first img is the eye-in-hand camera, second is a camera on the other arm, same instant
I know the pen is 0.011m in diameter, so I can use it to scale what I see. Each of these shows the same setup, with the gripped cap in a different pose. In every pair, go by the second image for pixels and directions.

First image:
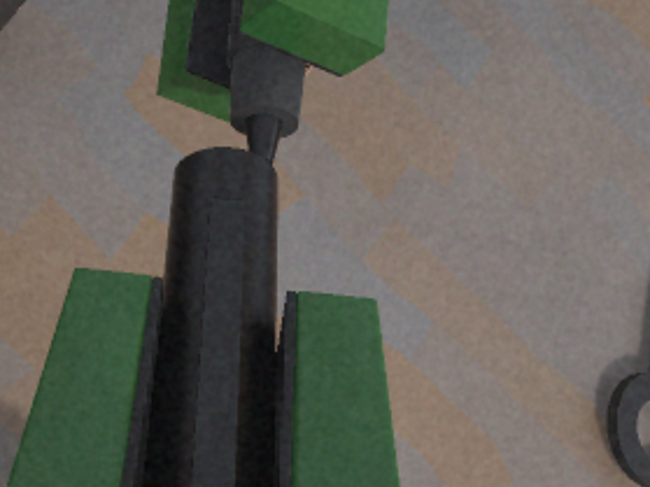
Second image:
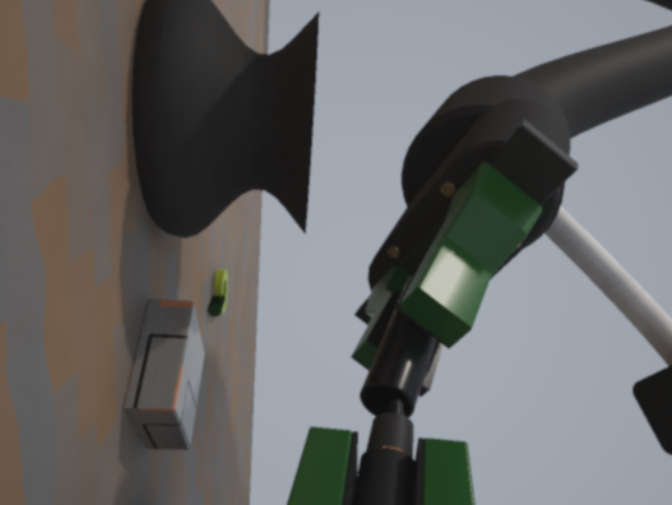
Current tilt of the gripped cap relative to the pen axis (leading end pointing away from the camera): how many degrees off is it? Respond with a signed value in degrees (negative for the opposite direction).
-3

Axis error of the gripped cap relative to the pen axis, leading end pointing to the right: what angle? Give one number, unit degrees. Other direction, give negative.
-9
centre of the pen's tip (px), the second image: x=395, y=403

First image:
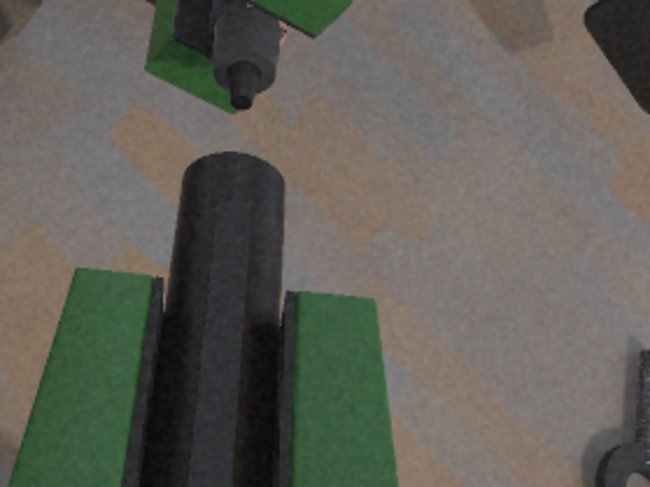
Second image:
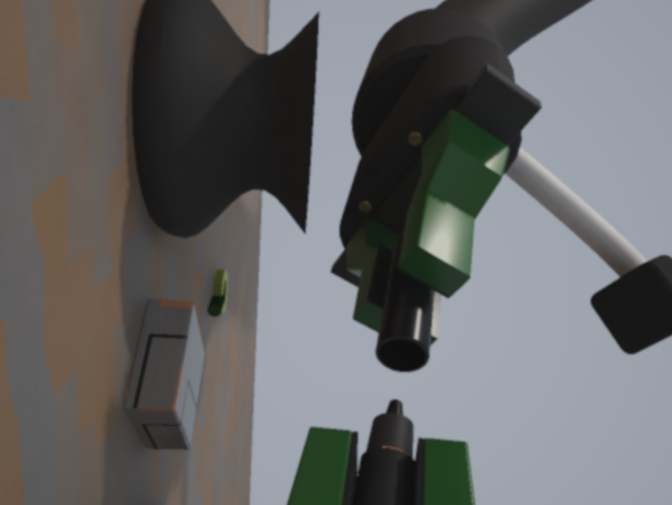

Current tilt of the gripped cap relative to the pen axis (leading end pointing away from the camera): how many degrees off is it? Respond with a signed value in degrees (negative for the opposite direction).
0

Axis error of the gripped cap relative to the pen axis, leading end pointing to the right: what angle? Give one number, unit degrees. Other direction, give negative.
0
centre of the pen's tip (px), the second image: x=395, y=403

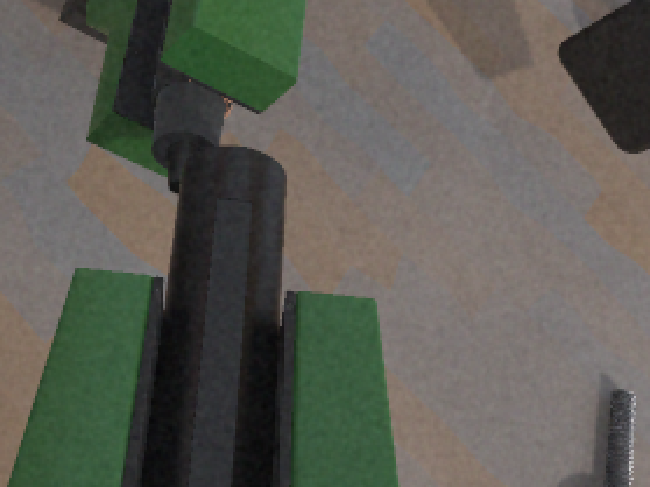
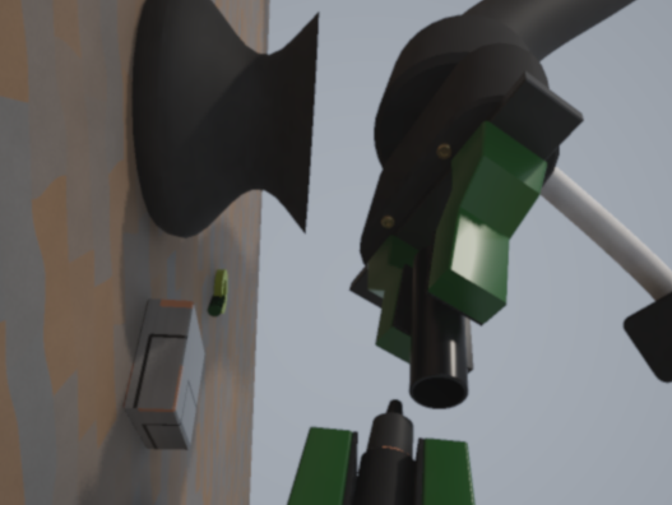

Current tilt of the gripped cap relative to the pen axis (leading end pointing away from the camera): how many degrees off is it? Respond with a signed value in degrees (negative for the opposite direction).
2

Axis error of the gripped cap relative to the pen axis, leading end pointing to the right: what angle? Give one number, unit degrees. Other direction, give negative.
3
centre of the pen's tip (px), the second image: x=395, y=403

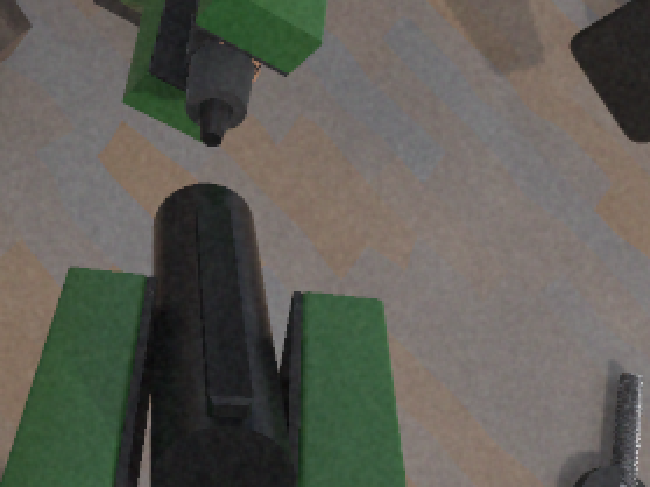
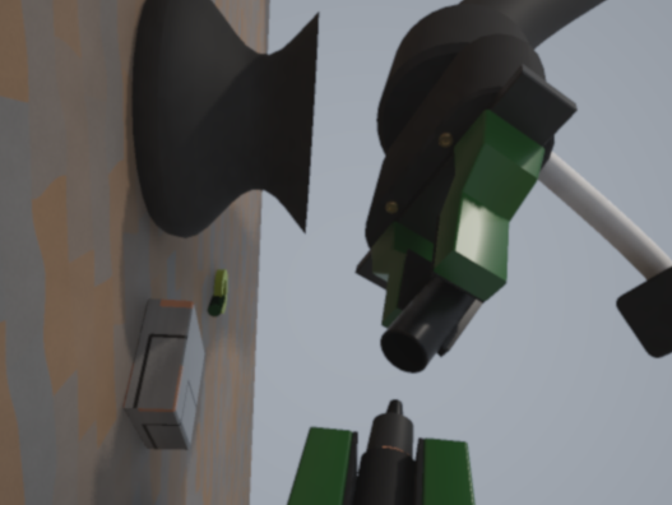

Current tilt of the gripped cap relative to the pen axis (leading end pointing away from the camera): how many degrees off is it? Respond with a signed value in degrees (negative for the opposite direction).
-4

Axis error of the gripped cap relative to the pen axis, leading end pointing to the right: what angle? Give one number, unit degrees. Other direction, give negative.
-23
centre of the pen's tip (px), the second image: x=395, y=403

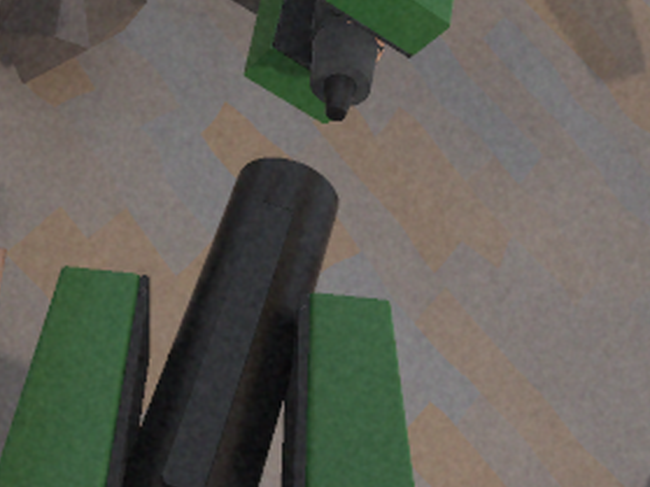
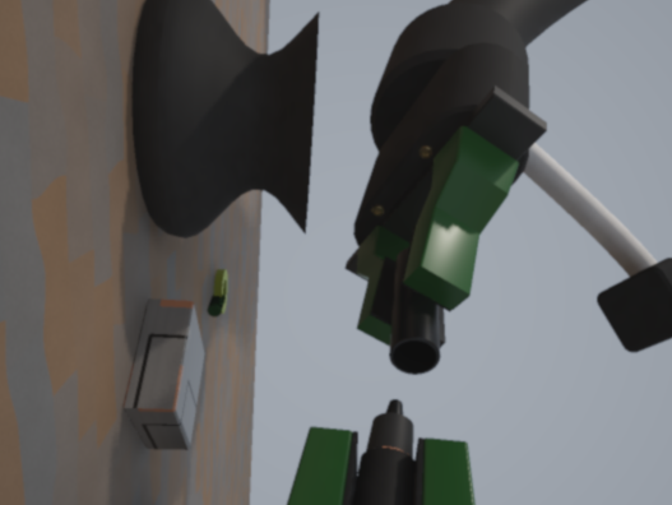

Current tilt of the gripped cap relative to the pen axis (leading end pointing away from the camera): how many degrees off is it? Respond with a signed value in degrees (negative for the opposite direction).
-6

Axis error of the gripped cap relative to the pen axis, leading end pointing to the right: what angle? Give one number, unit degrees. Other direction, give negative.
4
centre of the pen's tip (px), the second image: x=395, y=403
